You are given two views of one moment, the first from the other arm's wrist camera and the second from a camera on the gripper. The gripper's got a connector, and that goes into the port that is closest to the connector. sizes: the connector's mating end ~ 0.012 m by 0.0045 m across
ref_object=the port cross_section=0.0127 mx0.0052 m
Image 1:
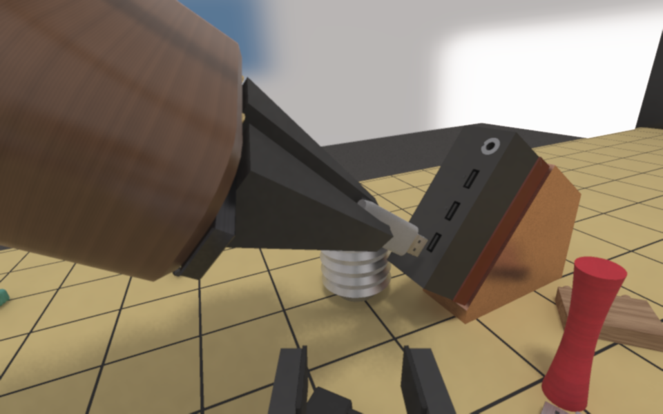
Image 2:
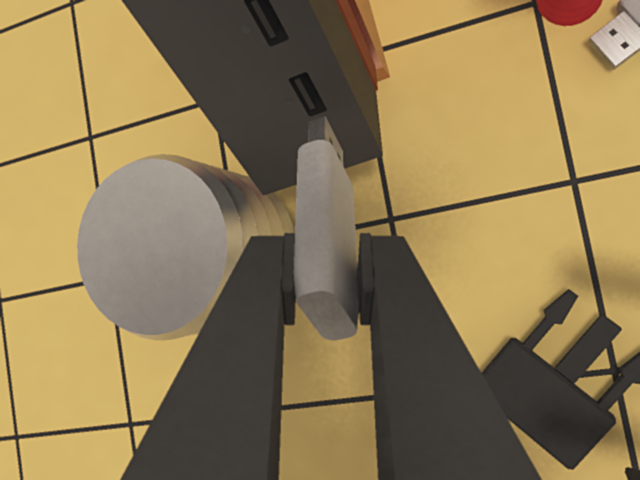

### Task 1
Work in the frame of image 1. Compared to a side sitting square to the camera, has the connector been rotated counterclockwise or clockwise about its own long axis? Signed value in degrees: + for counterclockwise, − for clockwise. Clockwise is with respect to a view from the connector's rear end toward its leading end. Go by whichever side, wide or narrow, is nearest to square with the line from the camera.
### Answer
-6
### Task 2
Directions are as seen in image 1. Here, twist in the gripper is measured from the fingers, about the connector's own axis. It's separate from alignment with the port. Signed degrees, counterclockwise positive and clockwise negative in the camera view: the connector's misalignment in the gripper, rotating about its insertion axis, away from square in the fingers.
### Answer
22°
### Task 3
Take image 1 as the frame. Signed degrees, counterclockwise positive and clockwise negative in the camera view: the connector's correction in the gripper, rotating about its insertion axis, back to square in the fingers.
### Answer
-22°
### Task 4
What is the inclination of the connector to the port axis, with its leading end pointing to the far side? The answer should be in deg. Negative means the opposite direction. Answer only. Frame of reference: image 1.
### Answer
0
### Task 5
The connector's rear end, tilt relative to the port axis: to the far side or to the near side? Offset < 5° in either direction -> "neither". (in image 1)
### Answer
neither
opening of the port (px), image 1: [433, 242]
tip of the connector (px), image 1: [420, 246]
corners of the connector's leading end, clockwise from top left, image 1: [423, 236], [428, 239], [417, 257], [412, 253]
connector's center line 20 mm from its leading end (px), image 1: [398, 235]
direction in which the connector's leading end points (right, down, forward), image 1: [0.76, 0.37, 0.53]
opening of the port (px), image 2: [308, 95]
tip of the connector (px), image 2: [325, 136]
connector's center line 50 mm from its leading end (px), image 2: [327, 304]
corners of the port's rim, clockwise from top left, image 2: [287, 78], [306, 71], [327, 110], [309, 117]
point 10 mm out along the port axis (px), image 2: [307, 119]
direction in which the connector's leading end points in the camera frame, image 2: [0.00, -0.75, 0.66]
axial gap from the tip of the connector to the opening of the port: 11 mm
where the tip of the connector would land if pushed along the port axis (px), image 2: [325, 110]
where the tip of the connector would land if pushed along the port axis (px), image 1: [431, 252]
